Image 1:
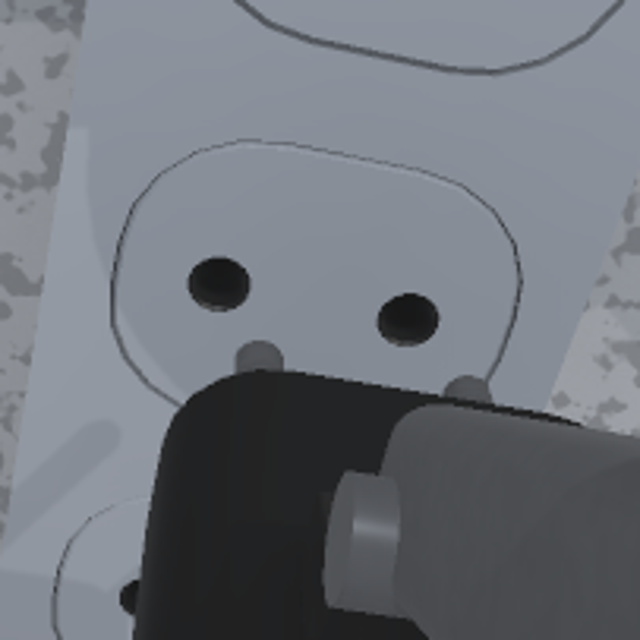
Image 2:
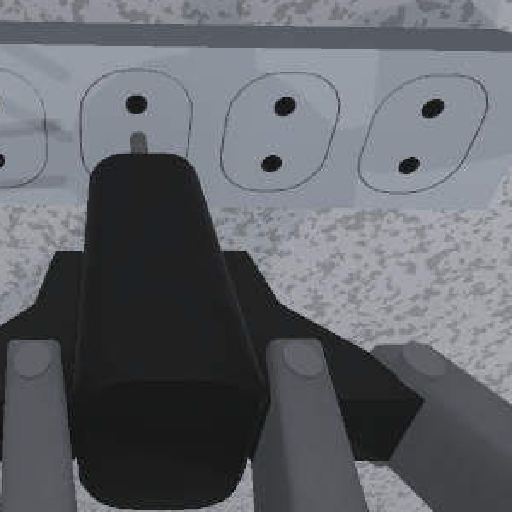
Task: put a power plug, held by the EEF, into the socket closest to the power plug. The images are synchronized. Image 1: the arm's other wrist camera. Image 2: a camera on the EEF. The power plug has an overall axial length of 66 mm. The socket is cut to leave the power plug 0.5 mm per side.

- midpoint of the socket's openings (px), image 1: (314, 302)
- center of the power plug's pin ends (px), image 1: (362, 375)
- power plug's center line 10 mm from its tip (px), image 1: (371, 442)
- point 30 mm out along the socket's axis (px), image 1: (329, 499)
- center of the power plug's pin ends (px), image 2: (137, 169)
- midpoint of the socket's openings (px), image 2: (134, 134)
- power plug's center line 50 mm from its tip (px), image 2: (154, 342)
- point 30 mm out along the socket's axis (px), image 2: (141, 199)
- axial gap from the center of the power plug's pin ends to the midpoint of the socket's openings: 11.9 mm
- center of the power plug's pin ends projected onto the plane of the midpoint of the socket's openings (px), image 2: (134, 146)
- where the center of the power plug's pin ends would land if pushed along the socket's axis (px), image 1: (354, 308)

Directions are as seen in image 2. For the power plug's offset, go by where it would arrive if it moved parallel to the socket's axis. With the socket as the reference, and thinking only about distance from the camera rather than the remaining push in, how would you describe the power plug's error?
Further from the camera than the target

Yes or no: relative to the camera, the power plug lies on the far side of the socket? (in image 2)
Yes

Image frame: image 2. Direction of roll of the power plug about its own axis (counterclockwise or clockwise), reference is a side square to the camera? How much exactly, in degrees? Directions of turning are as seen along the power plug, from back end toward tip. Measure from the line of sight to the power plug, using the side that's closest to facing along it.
clockwise, 6 degrees

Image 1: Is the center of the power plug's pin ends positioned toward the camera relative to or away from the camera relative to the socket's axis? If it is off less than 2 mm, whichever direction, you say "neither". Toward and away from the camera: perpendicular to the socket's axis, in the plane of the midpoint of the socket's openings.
neither

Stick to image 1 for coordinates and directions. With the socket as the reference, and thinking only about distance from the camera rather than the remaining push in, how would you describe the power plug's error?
Further from the camera than the target
